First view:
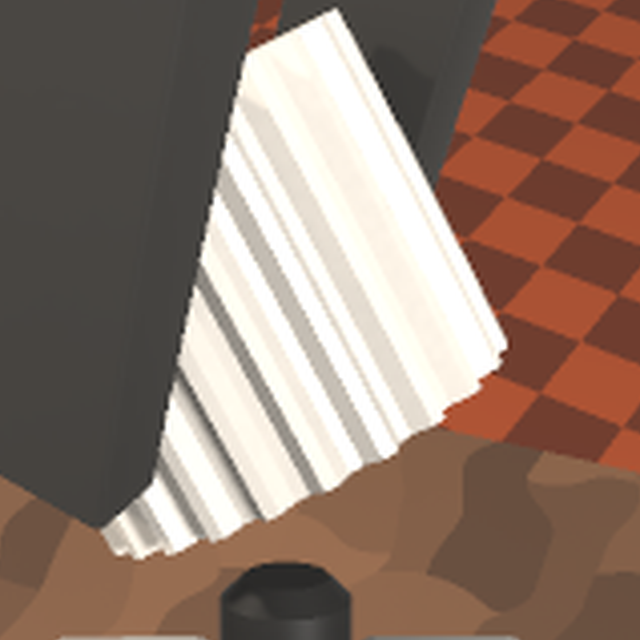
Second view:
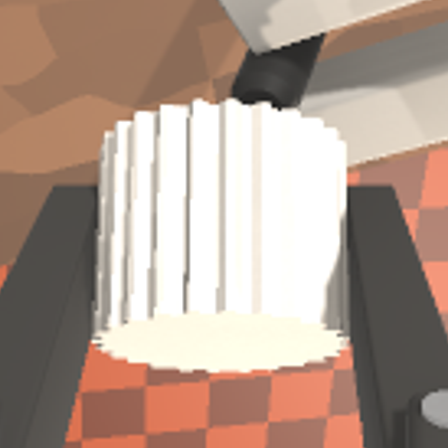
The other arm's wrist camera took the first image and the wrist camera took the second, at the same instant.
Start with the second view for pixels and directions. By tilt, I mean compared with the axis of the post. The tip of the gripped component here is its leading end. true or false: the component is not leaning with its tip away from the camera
true
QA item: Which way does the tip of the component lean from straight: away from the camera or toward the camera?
The tip leans 19° toward the camera.
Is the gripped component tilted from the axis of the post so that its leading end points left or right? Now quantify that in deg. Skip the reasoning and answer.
Left, 20°
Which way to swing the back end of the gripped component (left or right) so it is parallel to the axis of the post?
Left
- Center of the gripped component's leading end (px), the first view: [305, 437]
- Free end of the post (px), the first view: [286, 575]
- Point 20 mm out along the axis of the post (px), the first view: [286, 267]
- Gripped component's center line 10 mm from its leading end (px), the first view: [231, 301]
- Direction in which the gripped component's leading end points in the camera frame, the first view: [0.46, 0.83, 0.32]
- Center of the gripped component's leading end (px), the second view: [223, 151]
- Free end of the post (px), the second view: [261, 107]
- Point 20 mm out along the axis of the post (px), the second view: [214, 223]
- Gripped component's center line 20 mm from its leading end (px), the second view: [221, 315]
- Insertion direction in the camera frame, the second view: [0.26, -0.72, 0.65]
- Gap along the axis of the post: 8.7 mm
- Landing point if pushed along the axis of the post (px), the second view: [243, 103]
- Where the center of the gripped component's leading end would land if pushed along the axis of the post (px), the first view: [305, 566]
